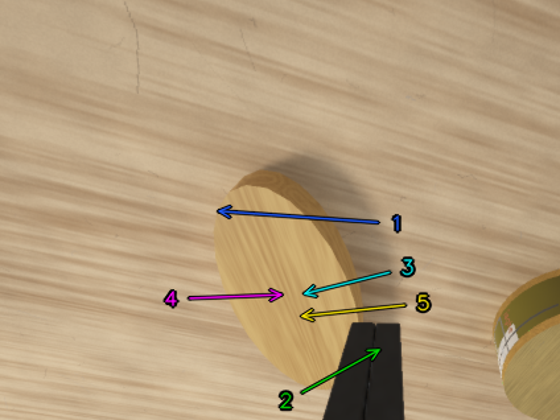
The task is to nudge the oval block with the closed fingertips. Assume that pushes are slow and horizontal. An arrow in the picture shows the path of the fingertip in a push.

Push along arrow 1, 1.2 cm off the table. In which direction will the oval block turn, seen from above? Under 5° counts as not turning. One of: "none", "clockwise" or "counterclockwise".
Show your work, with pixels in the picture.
The push goes from (378, 222) to (219, 211).
In the picture, it goes mostly left.
The center of mass is at (298, 296). Projected to the push's height, it's at (296, 301).
The push's line passes above the center of mass.
Pushing left, above the center of mass, turns it counterclockwise.
Answer: counterclockwise
